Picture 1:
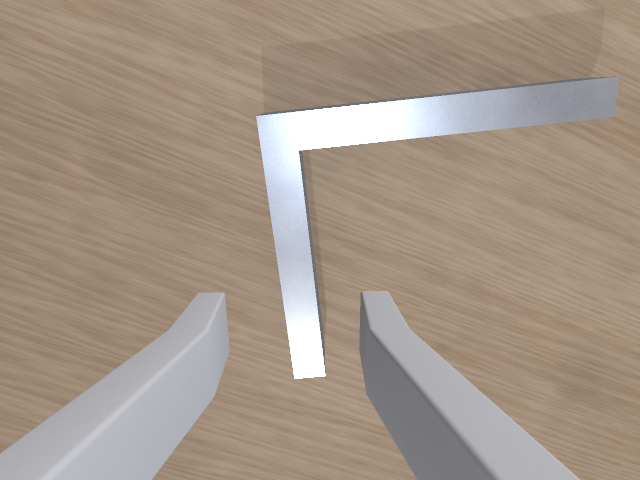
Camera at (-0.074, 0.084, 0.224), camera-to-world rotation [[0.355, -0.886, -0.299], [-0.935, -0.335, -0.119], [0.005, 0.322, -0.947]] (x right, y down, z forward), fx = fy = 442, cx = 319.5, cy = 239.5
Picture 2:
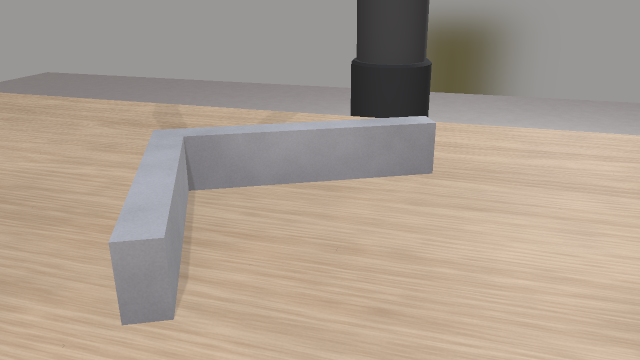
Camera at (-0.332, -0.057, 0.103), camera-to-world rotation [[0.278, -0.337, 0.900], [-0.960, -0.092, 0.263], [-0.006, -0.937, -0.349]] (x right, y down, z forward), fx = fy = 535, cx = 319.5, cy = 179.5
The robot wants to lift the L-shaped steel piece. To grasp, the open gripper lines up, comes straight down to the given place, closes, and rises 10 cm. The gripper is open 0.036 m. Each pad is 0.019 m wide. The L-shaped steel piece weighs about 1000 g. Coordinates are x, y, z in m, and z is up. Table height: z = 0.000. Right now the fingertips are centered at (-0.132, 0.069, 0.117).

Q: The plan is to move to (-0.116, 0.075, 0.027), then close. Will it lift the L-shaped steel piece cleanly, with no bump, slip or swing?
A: No

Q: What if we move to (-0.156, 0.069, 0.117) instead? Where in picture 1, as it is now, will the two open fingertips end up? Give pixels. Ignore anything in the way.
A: (202, 391) and (327, 389)

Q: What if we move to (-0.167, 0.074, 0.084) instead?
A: (203, 351) and (301, 350)
